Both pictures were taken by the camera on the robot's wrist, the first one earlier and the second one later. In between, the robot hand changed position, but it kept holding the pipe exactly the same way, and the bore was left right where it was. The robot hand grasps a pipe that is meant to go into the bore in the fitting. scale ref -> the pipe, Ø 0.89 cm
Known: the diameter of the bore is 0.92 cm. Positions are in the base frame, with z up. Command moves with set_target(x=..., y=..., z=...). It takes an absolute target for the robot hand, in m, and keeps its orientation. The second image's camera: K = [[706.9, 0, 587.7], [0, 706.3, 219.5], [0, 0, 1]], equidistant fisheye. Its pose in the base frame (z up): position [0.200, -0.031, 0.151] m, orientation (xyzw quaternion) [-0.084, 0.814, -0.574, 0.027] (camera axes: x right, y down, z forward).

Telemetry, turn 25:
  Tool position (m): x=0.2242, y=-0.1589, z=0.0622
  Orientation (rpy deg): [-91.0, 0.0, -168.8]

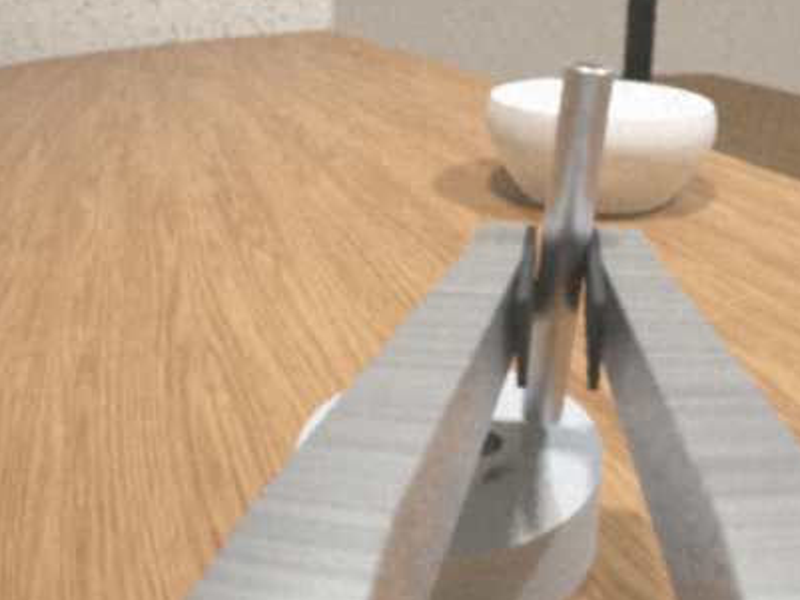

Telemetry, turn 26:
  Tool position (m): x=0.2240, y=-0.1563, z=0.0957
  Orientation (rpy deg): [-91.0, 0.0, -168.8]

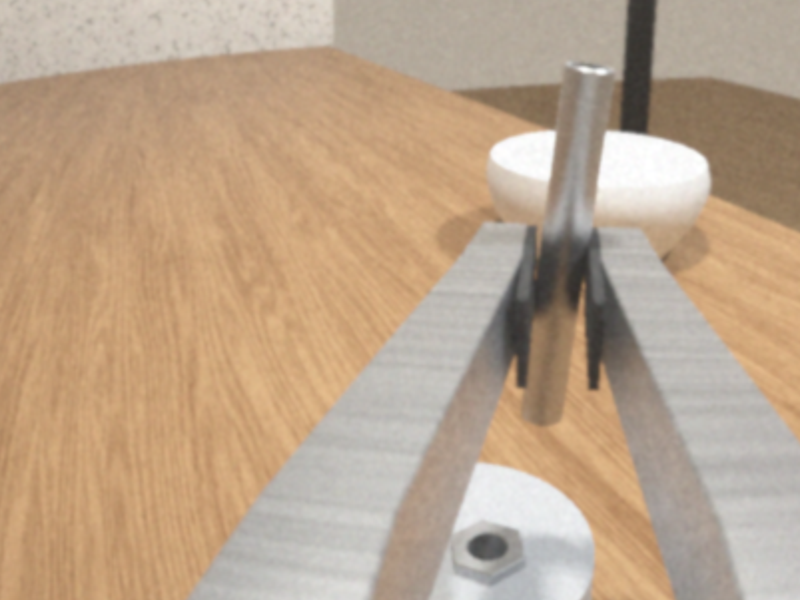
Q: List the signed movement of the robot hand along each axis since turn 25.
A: x=-0.0002, y=0.0026, z=0.0335
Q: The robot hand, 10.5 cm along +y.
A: set_target(x=0.2240, y=-0.0513, z=0.0957)
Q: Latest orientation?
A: [-91.0, 0.0, -168.8]
